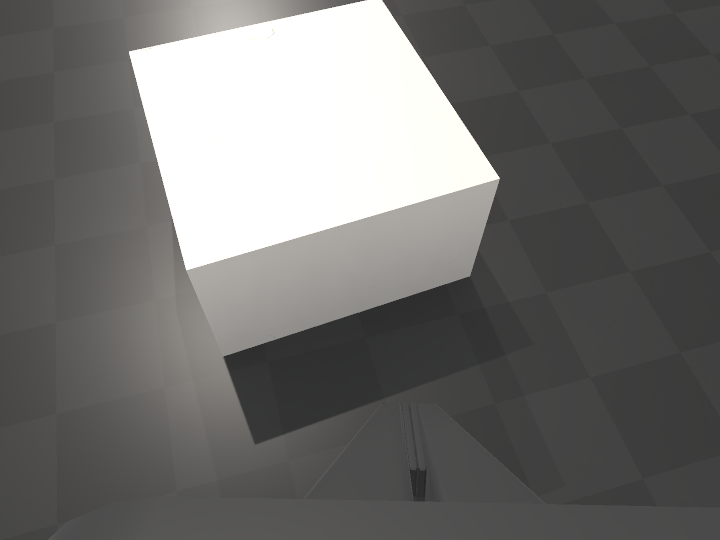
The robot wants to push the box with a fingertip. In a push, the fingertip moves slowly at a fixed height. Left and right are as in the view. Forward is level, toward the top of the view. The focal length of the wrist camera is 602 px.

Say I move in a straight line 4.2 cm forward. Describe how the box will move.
It slides, and turns counterclockwise by about 10° (seen from above).

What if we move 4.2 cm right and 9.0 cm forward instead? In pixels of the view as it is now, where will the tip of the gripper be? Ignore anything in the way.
[545, 102]
